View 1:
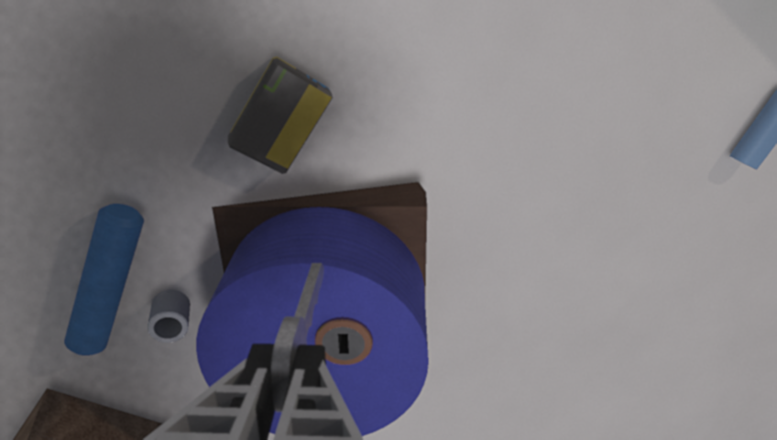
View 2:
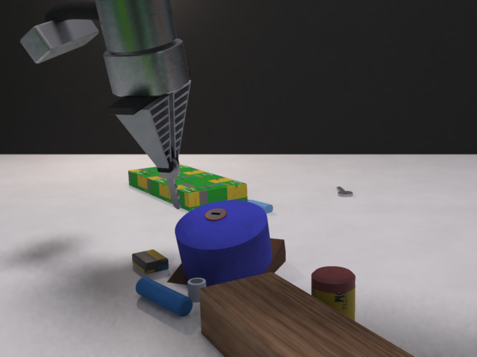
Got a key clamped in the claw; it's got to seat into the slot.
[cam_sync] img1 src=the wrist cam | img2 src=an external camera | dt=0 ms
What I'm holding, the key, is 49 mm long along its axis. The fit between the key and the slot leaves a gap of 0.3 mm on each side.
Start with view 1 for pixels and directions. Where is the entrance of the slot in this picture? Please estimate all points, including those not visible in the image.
(343,343)
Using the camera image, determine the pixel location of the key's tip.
(319,269)
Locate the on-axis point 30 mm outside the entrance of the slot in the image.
(333,415)
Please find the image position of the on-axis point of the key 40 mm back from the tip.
(290,363)
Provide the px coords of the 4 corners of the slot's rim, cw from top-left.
(337,333), (347,333), (349,353), (339,353)
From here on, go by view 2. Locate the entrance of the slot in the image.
(215,213)
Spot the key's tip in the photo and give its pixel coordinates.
(178,208)
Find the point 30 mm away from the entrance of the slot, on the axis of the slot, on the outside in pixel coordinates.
(210,182)
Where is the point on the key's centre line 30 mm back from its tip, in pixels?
(171,178)
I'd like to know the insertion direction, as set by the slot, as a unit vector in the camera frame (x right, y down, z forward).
[0.14, 0.89, 0.44]
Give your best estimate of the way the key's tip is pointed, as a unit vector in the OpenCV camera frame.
[0.17, 0.88, 0.45]
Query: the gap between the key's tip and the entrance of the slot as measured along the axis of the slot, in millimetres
5.5 mm
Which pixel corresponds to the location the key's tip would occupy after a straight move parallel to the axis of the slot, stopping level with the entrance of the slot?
(179,213)
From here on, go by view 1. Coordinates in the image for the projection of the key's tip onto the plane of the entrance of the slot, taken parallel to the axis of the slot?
(321,259)
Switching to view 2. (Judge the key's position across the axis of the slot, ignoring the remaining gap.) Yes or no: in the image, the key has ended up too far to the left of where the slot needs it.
Yes
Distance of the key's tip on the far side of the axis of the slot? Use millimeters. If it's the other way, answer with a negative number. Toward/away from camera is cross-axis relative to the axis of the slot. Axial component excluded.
12.4
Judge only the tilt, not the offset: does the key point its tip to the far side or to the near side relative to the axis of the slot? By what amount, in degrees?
far side, 1°
